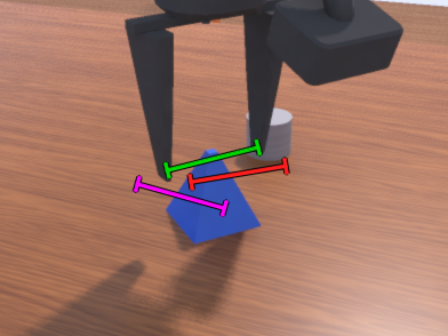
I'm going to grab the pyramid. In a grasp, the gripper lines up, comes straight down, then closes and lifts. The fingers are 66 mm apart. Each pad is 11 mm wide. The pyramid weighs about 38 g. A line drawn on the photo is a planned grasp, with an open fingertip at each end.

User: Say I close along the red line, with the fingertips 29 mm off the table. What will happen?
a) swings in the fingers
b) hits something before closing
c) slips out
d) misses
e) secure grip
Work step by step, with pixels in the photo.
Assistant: Open fingertips: (191, 181) and (285, 166)
Way in: clear.
The fingers overlap it by 20 mm from their tips.
Width at the pads: 22 mm
Once gripped, the pads press on it about 25° from head-on.
Weight: about 38 g
Center of mass: (212, 199), 1 mm horizontally from the middle of where it's gripped
The pads can hold that.
Answer: e
